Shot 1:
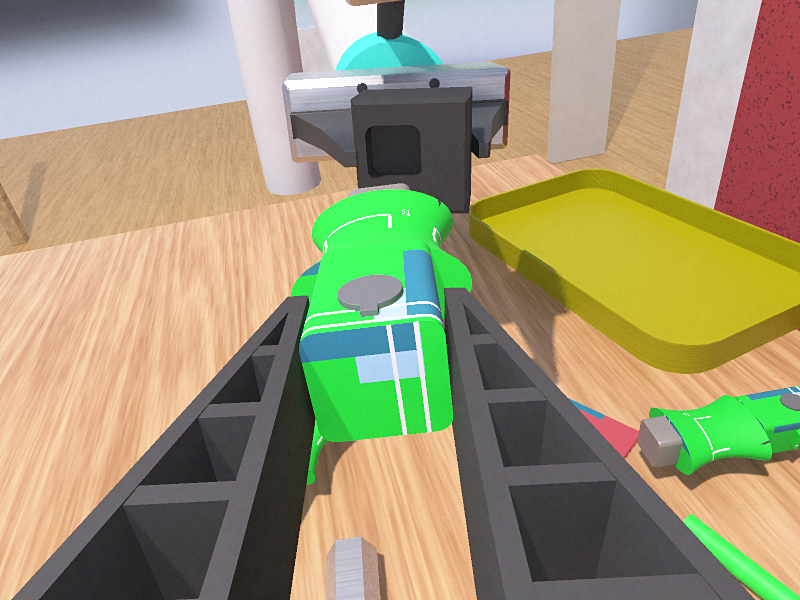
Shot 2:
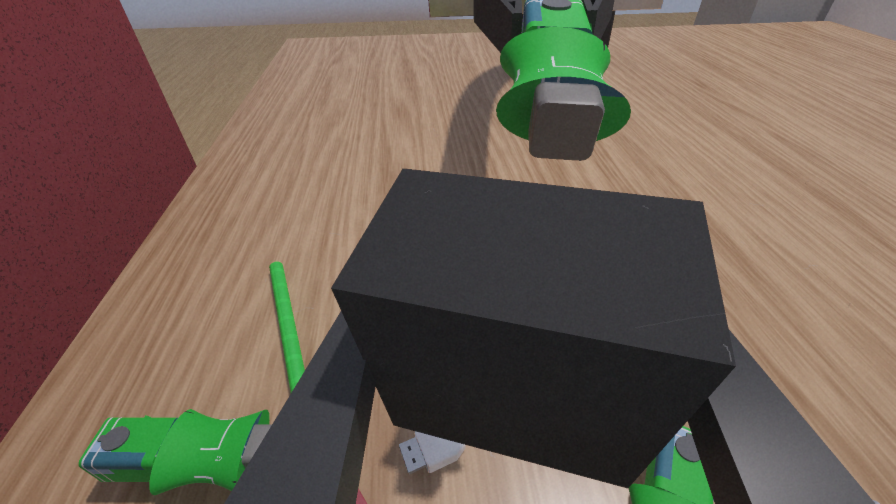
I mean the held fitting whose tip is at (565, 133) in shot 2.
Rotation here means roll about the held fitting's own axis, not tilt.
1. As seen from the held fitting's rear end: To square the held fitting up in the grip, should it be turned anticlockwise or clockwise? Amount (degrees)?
4° clockwise

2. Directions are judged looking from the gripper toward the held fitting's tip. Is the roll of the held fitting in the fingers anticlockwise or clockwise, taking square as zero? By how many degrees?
4° anticlockwise
